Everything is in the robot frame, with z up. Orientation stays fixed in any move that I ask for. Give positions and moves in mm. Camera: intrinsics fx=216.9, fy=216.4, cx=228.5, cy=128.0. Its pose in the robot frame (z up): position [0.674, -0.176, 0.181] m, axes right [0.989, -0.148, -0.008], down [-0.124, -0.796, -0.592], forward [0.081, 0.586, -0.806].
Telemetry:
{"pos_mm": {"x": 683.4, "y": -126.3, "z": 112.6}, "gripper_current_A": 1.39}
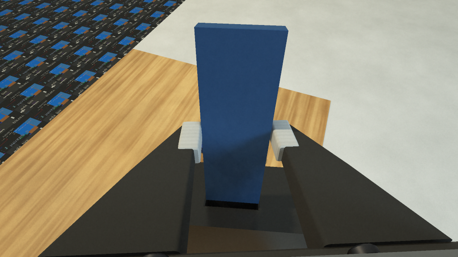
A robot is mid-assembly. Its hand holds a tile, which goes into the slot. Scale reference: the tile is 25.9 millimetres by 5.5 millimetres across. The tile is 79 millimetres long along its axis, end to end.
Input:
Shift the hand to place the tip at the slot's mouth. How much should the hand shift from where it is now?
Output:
{"x": -0.5, "y": -0.8, "z": -3.9}
